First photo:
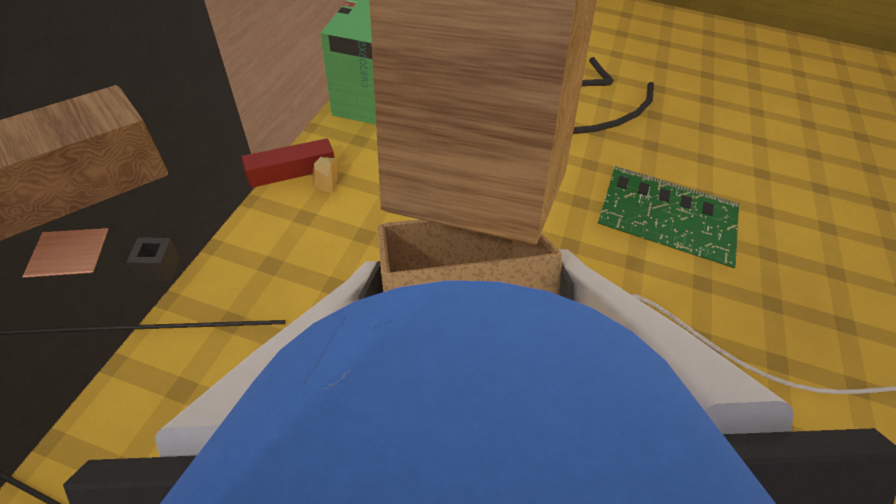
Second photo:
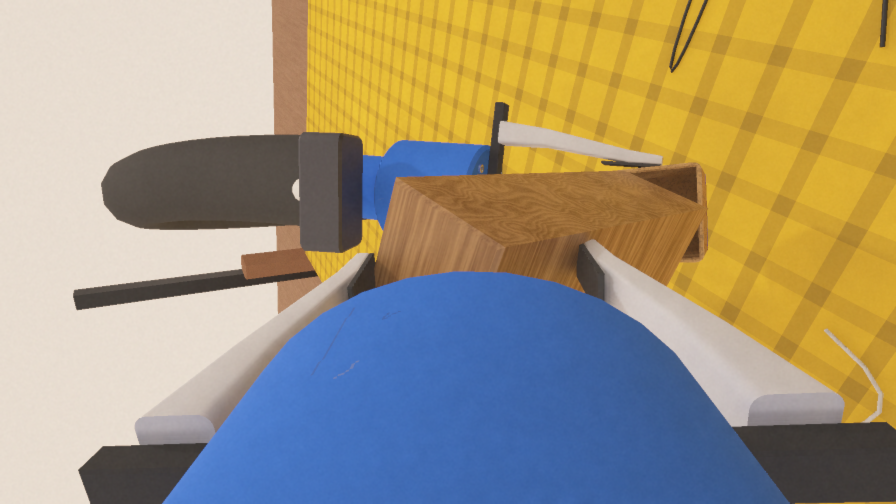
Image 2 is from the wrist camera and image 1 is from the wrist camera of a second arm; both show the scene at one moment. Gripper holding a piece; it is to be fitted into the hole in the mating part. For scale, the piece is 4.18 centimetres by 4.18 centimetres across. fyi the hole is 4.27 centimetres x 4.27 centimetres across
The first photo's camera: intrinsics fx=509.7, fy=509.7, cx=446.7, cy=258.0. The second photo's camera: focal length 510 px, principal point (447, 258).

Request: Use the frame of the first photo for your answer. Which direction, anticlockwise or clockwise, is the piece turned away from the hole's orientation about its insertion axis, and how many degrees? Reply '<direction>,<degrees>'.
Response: clockwise,29

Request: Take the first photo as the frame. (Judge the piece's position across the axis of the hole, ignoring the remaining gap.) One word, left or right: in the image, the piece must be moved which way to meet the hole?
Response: left

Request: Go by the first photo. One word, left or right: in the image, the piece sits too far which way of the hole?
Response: right

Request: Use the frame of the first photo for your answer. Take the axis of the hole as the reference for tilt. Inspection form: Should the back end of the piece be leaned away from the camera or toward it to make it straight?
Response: The back end should be leaned 15° away from the camera.

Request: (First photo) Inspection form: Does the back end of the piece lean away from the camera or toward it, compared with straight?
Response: The back end leans 15° toward the camera.

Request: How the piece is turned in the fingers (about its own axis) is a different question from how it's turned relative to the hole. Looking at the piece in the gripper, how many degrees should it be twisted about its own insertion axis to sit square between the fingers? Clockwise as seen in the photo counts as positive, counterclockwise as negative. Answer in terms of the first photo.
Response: -27°

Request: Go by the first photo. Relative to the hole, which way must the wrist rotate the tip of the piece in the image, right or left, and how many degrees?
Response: Right, 6 degrees

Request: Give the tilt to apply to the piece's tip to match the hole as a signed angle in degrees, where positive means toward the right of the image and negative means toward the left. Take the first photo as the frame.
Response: +6°
